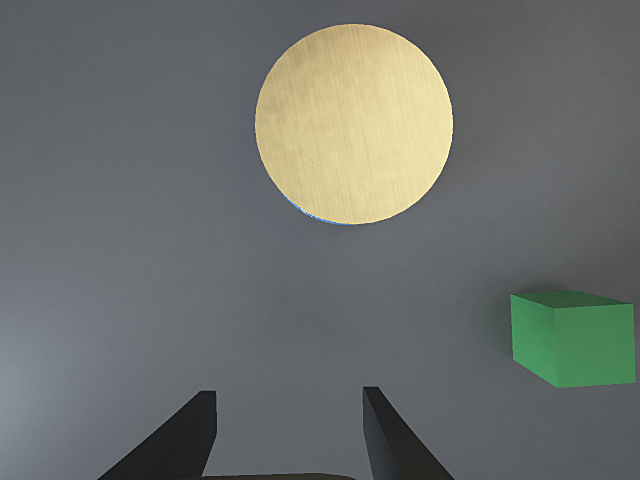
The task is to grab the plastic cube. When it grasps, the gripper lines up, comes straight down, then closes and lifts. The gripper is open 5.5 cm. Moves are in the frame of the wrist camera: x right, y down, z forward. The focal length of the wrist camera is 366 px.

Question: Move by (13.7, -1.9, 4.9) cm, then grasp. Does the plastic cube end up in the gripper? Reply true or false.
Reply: true
